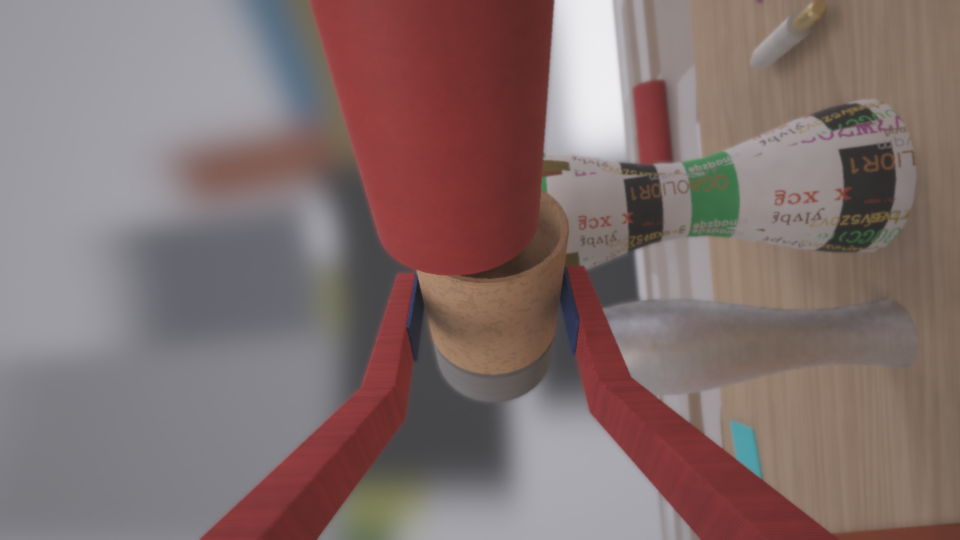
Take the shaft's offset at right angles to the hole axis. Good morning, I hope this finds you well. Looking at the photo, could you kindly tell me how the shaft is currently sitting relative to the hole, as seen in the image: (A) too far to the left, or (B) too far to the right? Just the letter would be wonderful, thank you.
A
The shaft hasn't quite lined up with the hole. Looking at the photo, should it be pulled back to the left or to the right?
It should be pulled back to the right.
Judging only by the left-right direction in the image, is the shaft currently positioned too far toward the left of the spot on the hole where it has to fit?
Yes
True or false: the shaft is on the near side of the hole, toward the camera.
True
